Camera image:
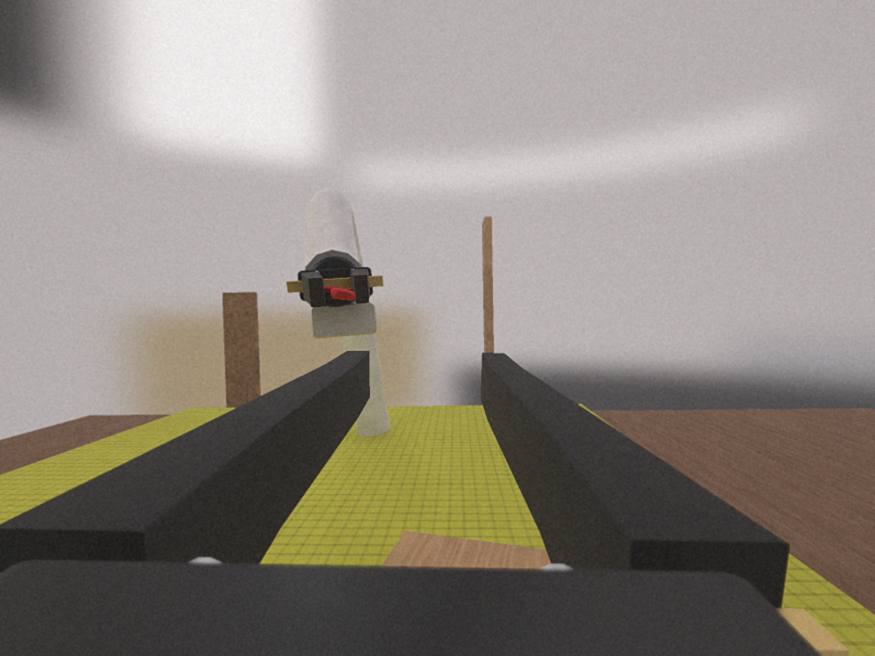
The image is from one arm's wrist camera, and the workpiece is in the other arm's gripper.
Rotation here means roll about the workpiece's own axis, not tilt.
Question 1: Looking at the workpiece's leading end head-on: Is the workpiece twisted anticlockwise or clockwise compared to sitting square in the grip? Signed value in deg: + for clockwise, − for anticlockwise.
13
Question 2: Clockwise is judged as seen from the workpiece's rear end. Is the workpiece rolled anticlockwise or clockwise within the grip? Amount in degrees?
13° anticlockwise
